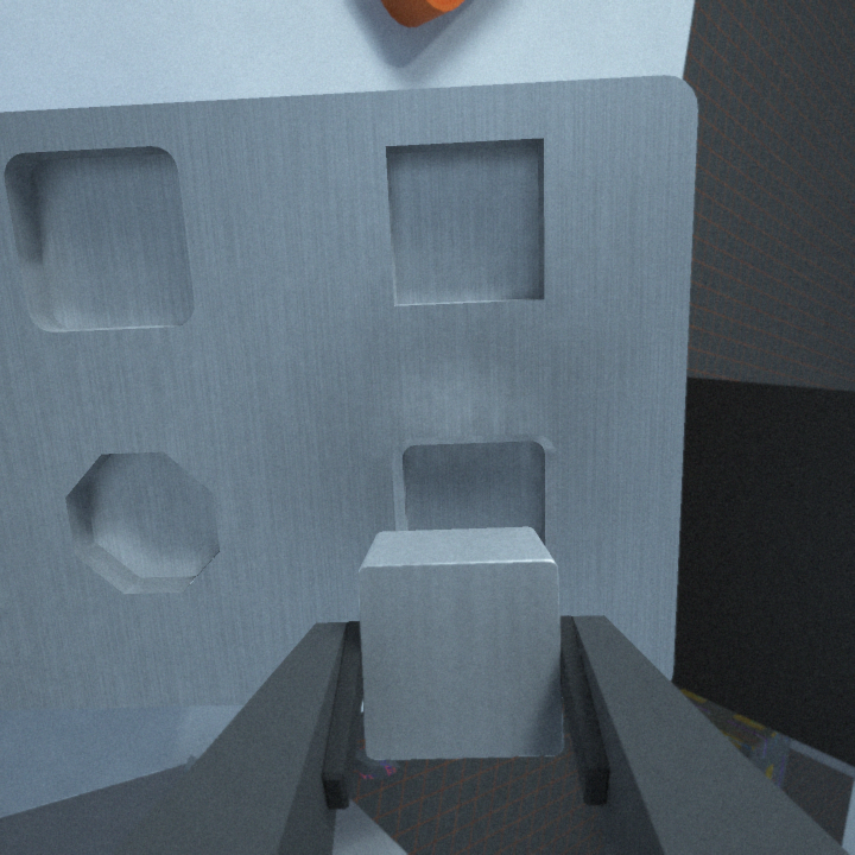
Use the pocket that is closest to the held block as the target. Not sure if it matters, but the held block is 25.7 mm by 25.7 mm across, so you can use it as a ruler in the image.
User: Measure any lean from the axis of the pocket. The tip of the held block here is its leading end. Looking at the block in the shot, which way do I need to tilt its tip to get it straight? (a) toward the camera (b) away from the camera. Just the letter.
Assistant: a
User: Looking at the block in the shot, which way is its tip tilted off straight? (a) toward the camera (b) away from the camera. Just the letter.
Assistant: b
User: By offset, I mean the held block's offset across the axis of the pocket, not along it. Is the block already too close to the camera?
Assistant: No
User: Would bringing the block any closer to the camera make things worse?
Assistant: No
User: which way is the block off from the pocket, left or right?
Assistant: left
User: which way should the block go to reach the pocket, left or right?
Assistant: right
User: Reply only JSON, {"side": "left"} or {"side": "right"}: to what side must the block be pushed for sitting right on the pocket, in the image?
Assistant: {"side": "right"}
